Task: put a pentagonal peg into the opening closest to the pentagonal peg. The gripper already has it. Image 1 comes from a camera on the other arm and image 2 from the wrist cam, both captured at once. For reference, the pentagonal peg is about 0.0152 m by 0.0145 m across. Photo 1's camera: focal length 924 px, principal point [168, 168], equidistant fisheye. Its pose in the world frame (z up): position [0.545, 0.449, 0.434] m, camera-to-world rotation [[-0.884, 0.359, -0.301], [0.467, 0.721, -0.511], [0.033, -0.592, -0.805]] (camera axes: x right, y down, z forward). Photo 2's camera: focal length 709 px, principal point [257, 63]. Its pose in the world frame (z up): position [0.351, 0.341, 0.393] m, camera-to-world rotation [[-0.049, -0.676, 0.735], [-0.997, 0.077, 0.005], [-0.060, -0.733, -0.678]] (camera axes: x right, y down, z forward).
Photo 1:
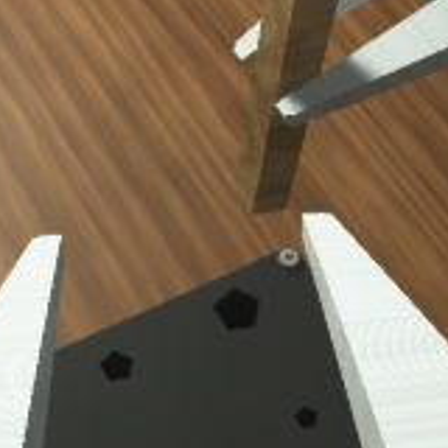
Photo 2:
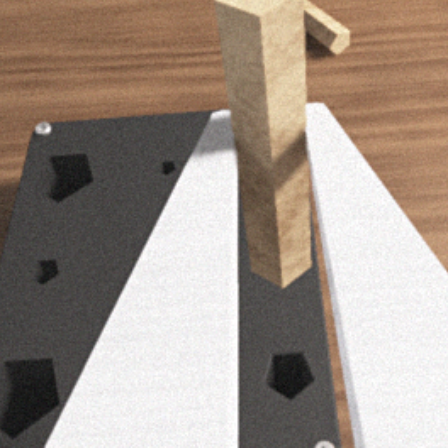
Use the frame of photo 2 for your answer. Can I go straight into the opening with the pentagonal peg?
Yes. It's lined up and straight, so guide it straight in.
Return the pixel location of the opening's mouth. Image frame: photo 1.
[238, 310]
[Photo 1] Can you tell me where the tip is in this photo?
[263, 192]
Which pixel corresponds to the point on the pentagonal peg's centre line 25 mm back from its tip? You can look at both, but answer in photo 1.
[275, 134]
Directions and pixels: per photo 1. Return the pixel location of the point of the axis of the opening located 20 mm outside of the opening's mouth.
[244, 280]
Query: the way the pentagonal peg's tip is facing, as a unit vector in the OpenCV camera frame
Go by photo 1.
[-0.04, 0.59, 0.81]
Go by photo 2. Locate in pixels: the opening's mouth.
[288, 373]
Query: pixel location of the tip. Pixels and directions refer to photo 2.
[280, 260]
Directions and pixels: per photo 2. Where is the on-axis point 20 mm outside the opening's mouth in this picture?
[286, 345]
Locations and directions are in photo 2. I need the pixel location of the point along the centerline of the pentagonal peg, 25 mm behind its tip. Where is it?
[275, 202]
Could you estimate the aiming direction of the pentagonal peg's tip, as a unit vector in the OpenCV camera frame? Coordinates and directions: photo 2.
[0.07, 0.73, 0.68]
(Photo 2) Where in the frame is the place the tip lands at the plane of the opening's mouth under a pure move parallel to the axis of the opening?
[288, 373]
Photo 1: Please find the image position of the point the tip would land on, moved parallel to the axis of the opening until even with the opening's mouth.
[238, 309]
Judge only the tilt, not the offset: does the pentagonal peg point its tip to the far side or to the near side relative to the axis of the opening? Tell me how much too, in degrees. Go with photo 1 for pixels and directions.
0 deg
